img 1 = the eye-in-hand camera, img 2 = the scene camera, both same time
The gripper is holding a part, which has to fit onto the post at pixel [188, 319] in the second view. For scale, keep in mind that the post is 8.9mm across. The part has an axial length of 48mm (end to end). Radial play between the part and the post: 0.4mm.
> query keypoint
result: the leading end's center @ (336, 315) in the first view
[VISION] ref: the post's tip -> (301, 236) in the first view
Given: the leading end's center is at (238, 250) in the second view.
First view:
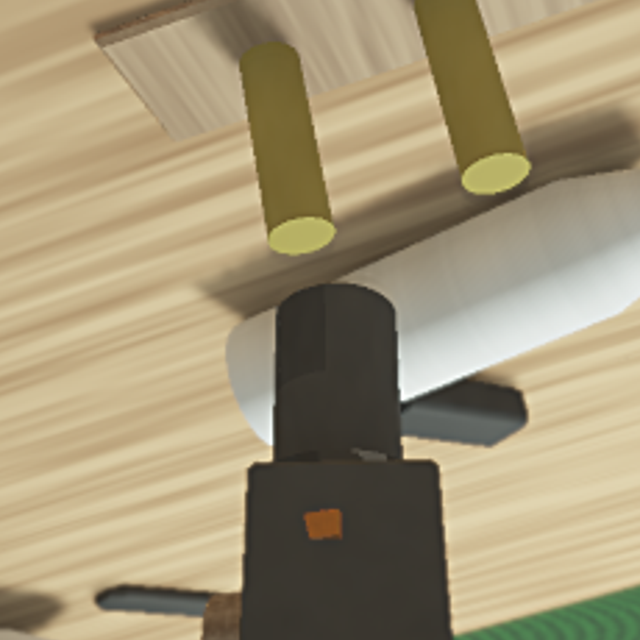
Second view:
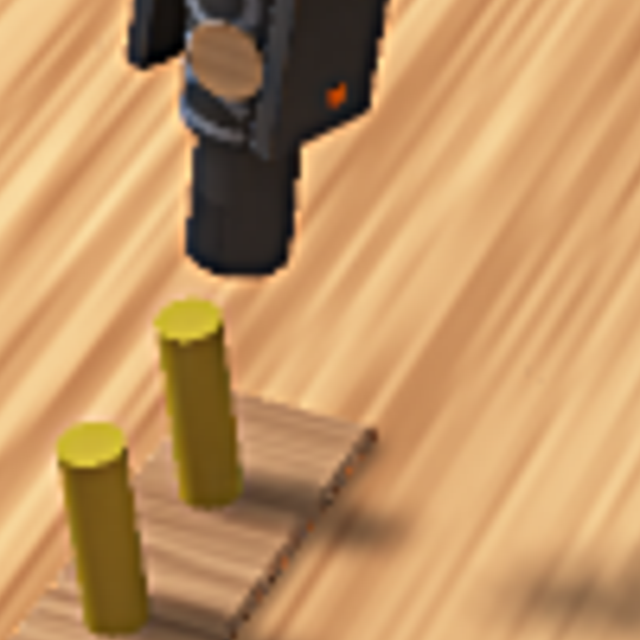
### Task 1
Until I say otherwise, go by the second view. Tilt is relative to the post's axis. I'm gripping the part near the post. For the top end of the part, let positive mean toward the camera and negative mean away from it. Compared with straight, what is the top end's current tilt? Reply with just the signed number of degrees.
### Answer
-2
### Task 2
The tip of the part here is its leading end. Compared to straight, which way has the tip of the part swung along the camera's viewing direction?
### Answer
Toward the camera
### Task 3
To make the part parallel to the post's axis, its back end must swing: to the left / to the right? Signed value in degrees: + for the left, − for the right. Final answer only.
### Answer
+10
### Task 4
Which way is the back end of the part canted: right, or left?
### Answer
It's canted right.
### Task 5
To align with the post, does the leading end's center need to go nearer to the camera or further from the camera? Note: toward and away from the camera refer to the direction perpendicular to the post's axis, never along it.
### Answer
Further
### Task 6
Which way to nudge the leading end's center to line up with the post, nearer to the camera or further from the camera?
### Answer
Further
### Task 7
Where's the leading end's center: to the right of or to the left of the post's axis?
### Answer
Right
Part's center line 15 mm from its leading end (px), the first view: (337, 435)
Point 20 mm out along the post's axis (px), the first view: (327, 374)
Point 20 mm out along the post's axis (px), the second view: (171, 200)
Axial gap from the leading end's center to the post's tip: 19.1 mm
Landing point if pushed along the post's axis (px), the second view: (252, 364)
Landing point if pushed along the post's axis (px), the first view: (309, 177)
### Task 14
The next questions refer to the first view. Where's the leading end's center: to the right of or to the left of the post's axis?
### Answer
Right
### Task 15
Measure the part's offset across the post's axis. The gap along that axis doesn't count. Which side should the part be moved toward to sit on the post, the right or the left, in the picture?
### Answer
left
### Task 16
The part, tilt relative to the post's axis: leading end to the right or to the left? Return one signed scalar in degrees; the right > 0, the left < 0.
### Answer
+9
